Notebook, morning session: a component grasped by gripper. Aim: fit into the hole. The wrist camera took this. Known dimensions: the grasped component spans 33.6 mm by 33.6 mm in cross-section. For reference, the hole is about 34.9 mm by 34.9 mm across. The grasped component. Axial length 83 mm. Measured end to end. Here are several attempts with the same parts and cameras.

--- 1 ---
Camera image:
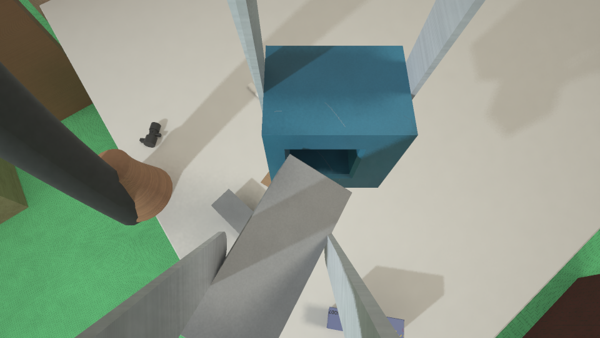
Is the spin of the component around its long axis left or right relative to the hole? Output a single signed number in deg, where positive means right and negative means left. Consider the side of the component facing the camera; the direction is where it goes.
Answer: 14

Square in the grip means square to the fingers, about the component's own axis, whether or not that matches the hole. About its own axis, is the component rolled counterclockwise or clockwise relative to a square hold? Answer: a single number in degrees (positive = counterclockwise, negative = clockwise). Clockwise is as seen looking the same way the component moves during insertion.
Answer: -14

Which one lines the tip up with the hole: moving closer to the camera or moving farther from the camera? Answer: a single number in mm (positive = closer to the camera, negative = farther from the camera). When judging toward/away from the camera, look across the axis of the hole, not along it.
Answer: -4.9

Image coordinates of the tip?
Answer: [311, 180]

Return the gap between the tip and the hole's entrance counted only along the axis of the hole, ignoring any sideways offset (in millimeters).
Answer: 10.3

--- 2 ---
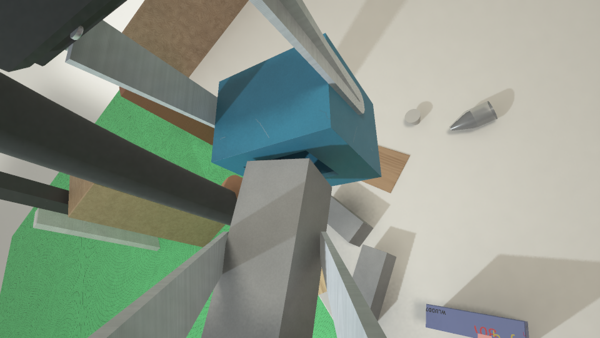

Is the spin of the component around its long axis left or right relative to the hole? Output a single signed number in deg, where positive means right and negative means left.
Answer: 7

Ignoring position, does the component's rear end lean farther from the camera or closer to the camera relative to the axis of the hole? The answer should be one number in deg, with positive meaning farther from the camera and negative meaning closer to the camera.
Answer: -3

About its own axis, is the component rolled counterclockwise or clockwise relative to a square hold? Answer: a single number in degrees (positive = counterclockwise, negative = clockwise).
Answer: 24

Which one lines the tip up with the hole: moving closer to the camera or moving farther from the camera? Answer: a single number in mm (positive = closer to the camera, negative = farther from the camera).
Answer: -10.0

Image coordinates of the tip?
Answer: [291, 174]

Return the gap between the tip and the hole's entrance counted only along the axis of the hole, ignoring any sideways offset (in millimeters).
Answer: 5.8

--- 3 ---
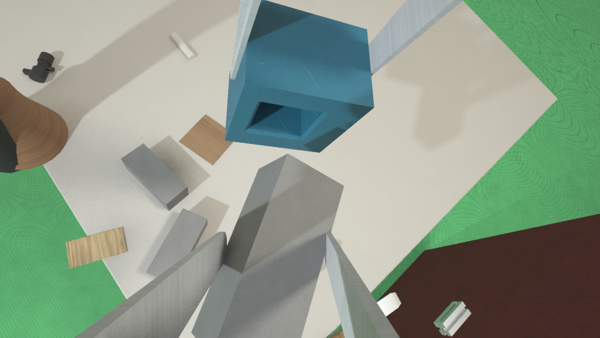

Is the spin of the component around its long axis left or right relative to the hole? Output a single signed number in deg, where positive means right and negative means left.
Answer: 10

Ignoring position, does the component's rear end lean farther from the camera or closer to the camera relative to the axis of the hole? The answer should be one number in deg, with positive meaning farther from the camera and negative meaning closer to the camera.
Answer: -6

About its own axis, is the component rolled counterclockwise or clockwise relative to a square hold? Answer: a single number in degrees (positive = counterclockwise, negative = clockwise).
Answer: -31

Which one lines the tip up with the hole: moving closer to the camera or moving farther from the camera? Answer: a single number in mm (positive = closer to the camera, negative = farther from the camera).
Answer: -8.8

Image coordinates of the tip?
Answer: [299, 176]

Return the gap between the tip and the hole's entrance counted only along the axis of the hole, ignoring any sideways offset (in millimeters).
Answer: 34.6

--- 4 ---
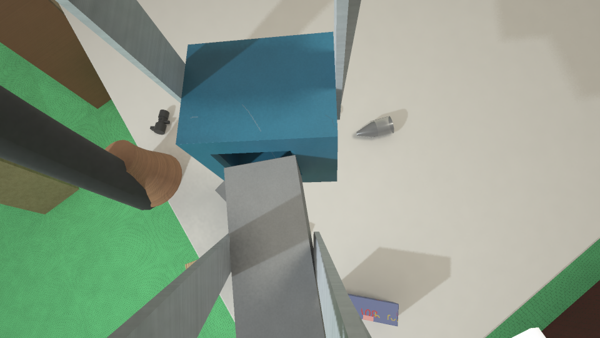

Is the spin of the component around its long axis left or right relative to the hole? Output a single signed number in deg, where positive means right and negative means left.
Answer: 1

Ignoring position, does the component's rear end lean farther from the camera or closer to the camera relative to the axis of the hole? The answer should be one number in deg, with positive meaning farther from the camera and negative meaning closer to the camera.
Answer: -5

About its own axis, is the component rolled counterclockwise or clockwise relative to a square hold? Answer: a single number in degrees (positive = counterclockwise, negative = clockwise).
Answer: 6

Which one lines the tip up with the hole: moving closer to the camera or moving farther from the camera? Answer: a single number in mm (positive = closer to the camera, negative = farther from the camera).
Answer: 0.5

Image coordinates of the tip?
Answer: [266, 173]

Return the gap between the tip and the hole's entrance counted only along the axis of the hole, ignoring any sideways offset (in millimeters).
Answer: 3.7

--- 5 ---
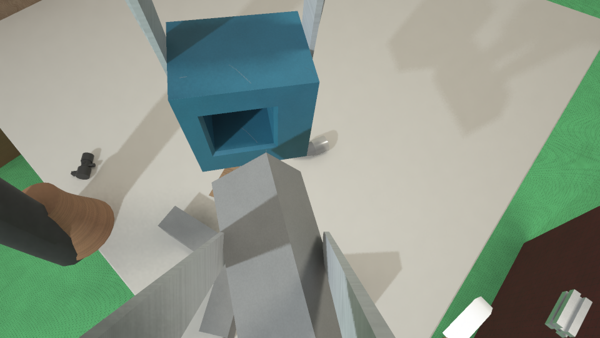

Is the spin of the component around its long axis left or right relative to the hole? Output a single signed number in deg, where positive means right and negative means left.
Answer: -33

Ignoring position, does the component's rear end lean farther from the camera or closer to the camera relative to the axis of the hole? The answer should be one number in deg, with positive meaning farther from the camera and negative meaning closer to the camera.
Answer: 0

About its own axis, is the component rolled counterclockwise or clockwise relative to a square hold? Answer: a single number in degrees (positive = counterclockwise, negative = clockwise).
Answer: 30

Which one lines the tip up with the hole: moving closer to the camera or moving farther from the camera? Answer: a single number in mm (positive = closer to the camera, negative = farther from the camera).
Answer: 4.1

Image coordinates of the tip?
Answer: [258, 176]

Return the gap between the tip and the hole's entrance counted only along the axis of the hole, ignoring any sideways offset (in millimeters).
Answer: 24.9

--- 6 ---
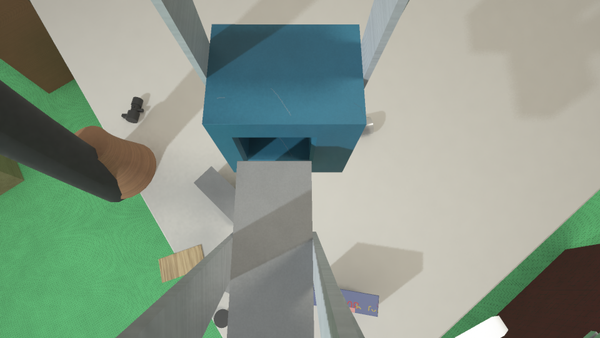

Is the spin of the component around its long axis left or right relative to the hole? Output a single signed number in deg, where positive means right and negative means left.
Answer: 0

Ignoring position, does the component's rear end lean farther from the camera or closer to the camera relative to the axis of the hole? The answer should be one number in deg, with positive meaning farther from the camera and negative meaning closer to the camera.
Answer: 0

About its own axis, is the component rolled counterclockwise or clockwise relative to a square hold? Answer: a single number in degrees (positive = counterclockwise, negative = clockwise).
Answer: 0

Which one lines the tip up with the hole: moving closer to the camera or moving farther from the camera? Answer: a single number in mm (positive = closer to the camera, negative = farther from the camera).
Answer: 0.0

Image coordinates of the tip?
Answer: [276, 171]

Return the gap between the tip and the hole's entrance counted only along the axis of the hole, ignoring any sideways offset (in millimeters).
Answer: 10.4

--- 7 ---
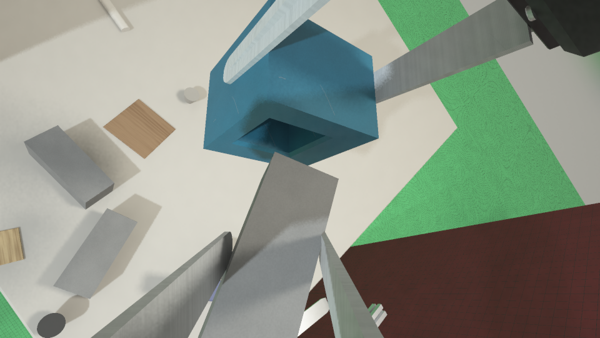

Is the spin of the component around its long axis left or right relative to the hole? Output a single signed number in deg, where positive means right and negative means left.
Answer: -21

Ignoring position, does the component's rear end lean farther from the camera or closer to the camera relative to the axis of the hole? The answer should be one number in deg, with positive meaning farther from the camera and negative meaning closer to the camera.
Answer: -13

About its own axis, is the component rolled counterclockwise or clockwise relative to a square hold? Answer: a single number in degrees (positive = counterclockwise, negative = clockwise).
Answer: -17

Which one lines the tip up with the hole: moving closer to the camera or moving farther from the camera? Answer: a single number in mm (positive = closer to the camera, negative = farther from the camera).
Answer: 4.2

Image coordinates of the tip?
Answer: [297, 178]

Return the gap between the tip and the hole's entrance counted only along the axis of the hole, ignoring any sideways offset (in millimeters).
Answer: 19.4

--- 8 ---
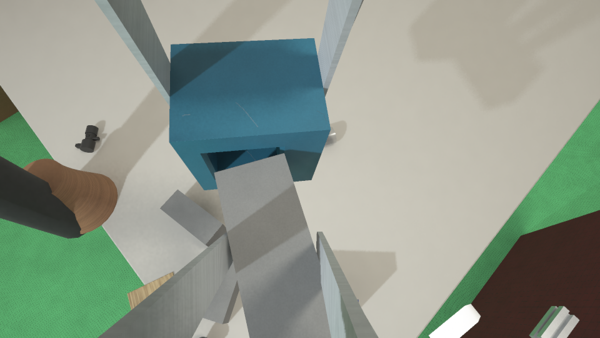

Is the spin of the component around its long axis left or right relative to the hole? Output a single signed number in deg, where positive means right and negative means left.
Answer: -4

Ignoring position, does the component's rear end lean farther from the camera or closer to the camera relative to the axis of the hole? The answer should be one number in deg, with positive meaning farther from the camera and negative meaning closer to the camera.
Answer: -5

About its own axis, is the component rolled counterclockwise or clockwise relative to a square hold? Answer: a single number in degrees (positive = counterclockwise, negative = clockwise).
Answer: 1

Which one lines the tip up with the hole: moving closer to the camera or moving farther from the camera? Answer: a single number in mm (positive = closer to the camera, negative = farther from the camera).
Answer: 0.1

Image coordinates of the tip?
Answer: [254, 176]

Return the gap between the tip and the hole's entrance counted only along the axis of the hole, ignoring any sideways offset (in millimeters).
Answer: 6.4
